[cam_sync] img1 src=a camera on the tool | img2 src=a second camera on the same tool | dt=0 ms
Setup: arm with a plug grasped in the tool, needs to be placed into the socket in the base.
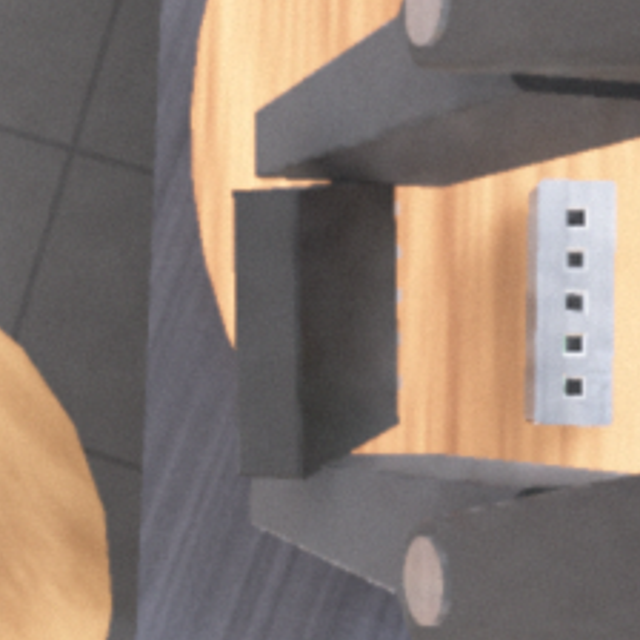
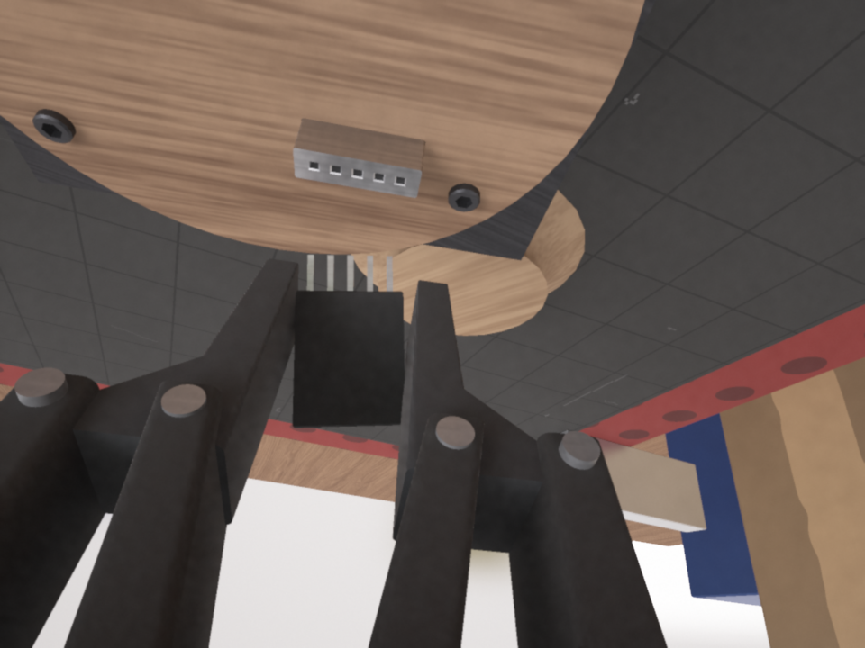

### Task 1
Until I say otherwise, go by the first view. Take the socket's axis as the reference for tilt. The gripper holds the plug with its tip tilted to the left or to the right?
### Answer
The tip is tilted to the right.
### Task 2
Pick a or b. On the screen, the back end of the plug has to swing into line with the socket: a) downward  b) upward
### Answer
b
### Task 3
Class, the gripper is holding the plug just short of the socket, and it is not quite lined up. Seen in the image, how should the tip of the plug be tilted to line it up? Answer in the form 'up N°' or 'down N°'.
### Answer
down 8°
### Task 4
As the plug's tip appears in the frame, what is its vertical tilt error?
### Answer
Tip tilted up
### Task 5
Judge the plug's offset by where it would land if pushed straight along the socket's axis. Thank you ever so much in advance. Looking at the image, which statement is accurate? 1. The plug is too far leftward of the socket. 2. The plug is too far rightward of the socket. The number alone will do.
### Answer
1
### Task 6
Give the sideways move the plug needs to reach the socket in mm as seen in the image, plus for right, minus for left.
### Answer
+15.1 mm
